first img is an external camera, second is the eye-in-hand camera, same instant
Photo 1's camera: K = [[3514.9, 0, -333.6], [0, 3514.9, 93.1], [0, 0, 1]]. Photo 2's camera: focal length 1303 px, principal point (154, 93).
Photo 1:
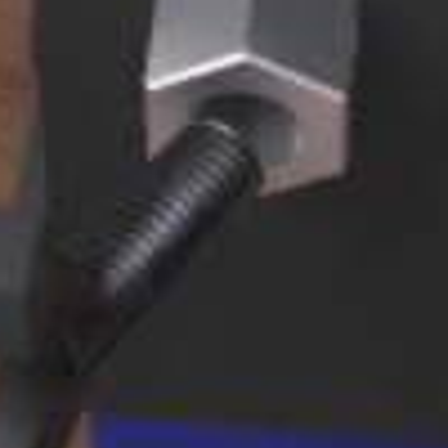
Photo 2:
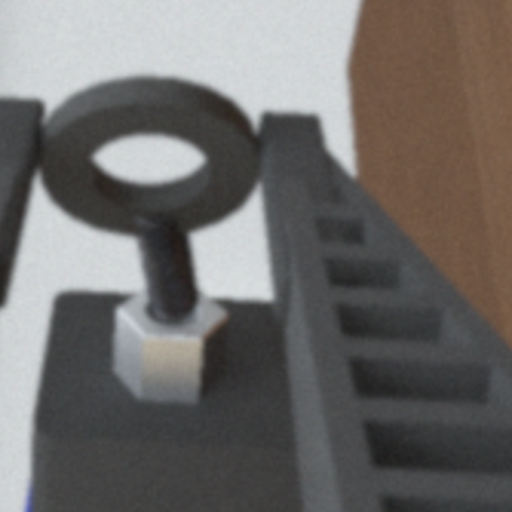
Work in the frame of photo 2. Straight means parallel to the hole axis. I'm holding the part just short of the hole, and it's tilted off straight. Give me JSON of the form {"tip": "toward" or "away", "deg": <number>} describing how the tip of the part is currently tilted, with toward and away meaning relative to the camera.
{"tip": "away", "deg": 28}
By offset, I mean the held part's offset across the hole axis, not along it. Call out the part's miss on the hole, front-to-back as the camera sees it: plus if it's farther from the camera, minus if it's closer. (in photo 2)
-1 mm
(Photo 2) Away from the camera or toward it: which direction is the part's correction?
Away from the camera.
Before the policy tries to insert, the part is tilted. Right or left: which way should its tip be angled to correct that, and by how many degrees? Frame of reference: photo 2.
Left, 8 degrees
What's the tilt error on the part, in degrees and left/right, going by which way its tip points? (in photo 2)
8° right
